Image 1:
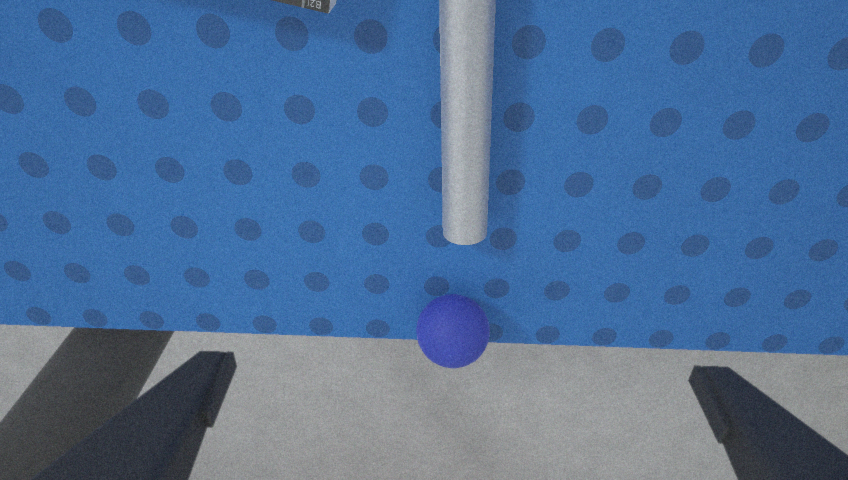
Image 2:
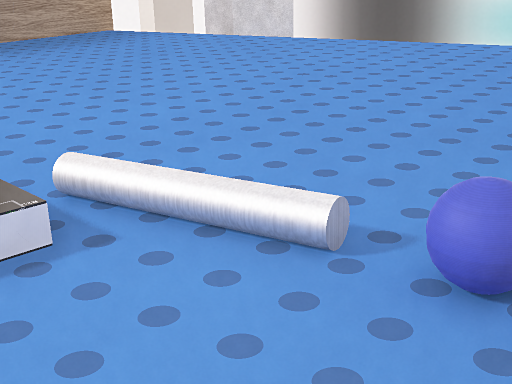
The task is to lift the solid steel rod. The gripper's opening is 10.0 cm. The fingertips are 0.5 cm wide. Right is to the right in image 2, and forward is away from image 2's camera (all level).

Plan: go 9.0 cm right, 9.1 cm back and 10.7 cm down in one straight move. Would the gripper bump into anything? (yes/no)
no
